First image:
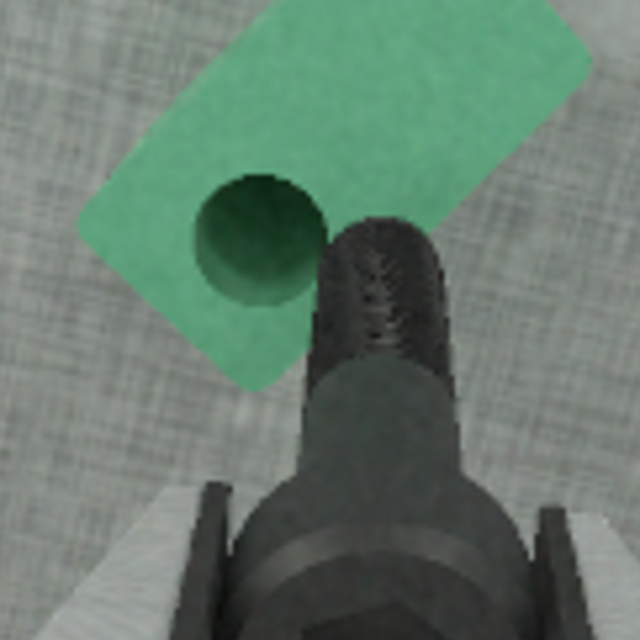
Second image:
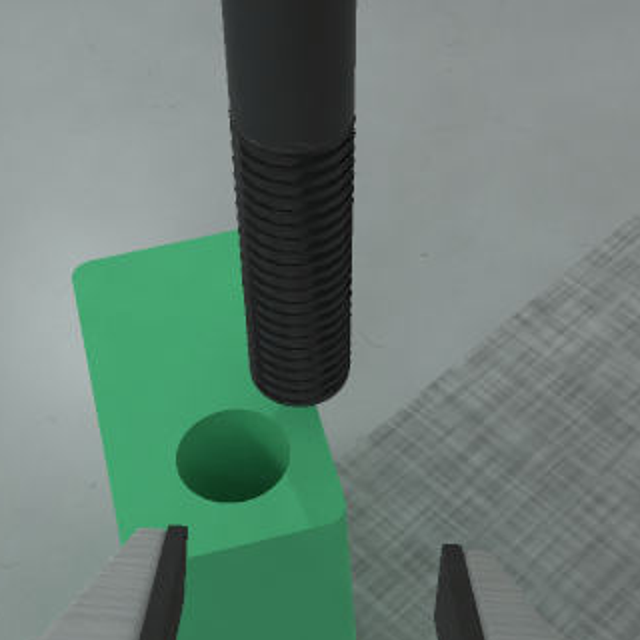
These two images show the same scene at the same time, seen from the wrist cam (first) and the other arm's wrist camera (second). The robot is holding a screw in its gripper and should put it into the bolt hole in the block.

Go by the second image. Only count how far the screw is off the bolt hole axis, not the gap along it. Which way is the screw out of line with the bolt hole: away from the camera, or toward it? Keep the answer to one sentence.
It is out of line away from the camera.
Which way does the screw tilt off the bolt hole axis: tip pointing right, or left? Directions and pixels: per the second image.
Left
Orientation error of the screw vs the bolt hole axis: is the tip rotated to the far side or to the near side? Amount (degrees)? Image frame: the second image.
Far side, 2°
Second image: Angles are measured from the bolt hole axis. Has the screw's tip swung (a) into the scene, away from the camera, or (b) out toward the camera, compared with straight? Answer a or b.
a
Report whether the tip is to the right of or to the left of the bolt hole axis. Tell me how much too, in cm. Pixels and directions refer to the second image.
Right, 1.2 cm
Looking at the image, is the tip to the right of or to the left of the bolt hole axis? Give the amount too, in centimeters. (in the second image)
Right, 1.2 cm
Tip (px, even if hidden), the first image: (380, 274)
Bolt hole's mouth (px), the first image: (260, 241)
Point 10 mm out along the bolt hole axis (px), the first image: (254, 259)
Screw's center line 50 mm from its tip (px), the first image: (380, 418)
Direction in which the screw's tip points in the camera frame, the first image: [-0.02, -0.30, 0.95]
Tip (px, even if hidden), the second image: (299, 368)
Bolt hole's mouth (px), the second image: (233, 455)
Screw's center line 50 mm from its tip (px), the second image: (292, 126)
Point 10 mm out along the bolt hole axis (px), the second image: (225, 415)
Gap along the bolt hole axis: 0.6 cm
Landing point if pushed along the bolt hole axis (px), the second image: (302, 391)
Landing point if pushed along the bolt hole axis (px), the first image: (381, 263)
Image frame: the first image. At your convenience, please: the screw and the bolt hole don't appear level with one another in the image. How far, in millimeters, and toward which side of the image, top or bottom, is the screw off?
Toward the bottom, 3 mm
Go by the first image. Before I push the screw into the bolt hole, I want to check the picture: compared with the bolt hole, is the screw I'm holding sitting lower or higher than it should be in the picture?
lower
